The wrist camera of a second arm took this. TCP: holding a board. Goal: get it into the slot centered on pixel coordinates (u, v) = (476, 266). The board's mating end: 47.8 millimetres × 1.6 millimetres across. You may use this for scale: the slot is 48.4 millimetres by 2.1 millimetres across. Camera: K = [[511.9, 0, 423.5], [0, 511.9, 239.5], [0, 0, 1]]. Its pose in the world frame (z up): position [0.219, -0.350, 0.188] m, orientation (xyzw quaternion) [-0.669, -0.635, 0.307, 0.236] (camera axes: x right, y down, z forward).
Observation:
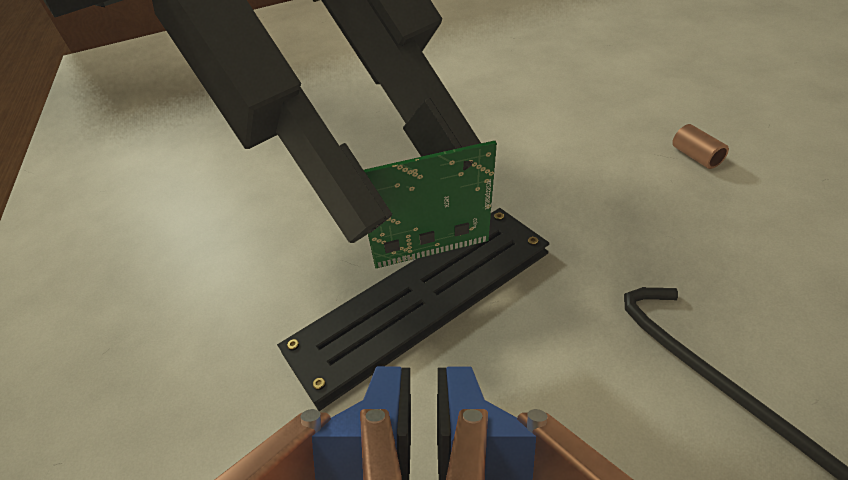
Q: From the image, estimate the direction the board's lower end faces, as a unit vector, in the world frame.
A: [-0.14, -0.06, -0.99]

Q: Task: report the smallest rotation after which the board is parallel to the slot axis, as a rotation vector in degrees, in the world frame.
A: [4, -8, 0]

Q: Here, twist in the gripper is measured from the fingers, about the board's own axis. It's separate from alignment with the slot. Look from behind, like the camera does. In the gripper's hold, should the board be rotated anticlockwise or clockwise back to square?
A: It should be rotated anticlockwise by 26 degrees.

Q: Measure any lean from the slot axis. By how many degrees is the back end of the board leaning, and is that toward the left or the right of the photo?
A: 3°, toward the right.

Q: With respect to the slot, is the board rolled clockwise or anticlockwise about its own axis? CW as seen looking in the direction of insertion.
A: clockwise

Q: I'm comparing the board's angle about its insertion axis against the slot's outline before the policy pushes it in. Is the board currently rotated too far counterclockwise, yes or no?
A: No.

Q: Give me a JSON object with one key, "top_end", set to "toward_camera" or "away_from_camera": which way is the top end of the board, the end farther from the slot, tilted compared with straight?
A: {"top_end": "toward_camera"}

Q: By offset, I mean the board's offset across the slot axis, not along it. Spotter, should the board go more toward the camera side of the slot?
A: No

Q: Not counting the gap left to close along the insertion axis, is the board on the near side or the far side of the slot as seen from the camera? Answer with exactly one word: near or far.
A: near

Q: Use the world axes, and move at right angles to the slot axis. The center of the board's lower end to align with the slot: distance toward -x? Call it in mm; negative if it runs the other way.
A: 17.4

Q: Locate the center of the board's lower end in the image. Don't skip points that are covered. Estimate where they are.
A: (432, 253)

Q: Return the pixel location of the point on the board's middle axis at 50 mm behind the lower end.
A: (426, 165)

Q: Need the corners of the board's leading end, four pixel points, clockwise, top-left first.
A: (375, 265), (486, 238), (487, 241), (376, 268)

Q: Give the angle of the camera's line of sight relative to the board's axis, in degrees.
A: 36°

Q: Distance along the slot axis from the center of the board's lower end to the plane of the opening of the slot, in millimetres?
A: 29.5 mm

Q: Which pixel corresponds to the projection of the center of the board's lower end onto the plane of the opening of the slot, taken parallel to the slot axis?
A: (438, 298)
